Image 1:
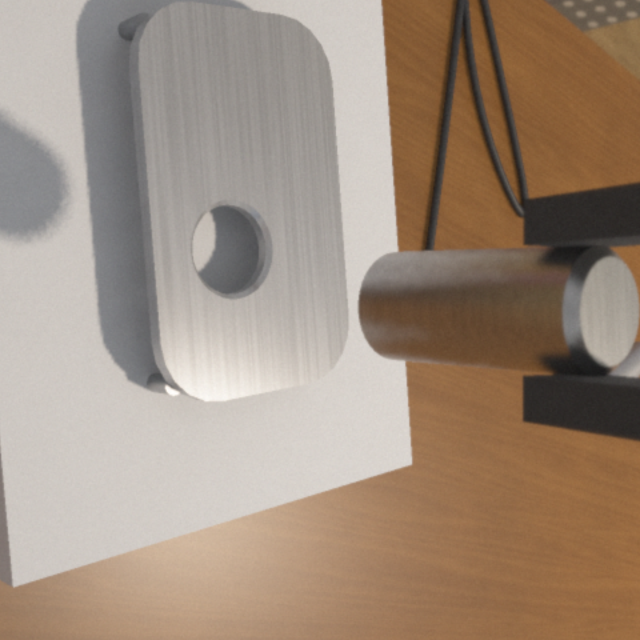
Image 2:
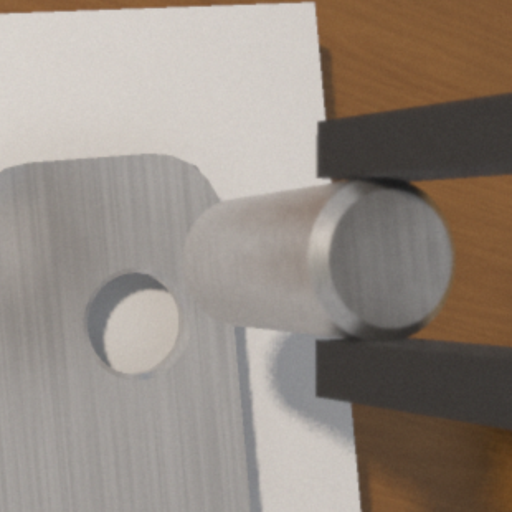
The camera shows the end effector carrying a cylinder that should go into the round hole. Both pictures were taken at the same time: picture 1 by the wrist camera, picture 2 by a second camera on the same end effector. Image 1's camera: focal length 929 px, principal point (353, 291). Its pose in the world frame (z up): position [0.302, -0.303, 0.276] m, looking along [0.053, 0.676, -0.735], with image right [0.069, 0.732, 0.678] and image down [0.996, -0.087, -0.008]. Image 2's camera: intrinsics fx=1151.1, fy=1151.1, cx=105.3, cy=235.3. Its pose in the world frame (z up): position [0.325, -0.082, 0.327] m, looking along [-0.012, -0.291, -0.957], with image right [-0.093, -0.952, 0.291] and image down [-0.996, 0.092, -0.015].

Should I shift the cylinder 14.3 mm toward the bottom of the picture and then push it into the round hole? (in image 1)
No. That move goes the wrong way. Shift the cylinder 14.3 mm toward the top of the picture. Then push it straight in.
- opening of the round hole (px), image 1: (233, 249)
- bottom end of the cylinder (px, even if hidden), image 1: (390, 305)
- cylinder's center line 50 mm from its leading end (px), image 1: (596, 311)
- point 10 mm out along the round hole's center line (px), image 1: (256, 247)
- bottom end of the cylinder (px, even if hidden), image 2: (237, 262)
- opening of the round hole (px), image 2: (137, 323)
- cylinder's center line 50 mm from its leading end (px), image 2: (380, 259)
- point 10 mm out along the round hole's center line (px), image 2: (152, 326)
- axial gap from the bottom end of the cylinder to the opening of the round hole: 56.9 mm
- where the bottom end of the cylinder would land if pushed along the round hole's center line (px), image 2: (137, 260)
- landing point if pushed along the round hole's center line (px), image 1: (233, 305)
